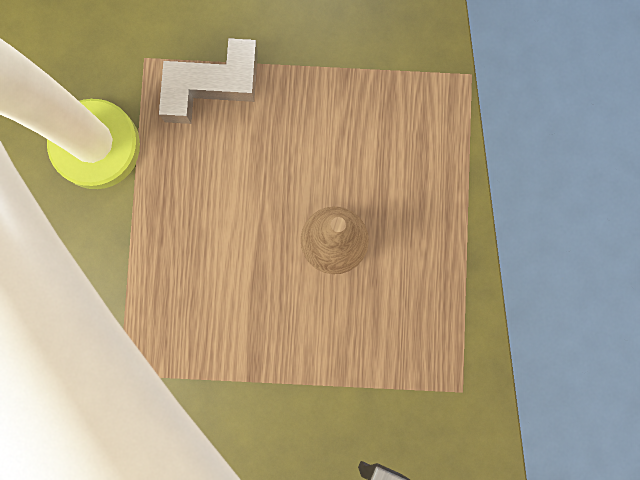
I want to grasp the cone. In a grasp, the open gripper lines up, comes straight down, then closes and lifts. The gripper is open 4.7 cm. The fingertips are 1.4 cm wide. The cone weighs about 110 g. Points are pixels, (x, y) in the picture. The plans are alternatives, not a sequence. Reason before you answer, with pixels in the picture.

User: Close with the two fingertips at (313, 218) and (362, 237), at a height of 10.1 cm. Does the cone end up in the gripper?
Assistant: Way in: clear.
The fingers overlap it by 2.2 cm from their tips.
Width at the pads: 2.2 cm
Once gripped, the pads press on it about 15° from head-on.
Weight: about 110 g
Center of mass: (335, 236), 0.1 cm horizontally from the middle of where it's gripped
The pads can hold that.
Answer: Yes.

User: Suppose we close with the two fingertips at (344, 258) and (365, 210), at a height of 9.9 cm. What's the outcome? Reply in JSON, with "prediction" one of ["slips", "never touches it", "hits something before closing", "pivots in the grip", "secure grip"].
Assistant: Way in: clear.
The fingers overlap it by 1.1 cm from their tips.
They meet a corner or a slope.
That's too steep for friction to hold.
Answer: {"prediction": "slips"}

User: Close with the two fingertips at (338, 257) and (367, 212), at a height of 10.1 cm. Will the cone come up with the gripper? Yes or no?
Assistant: Way in: clear.
The fingers overlap it by 1.4 cm from their tips.
They meet a corner or a slope.
That's too steep for friction to hold.
Answer: No
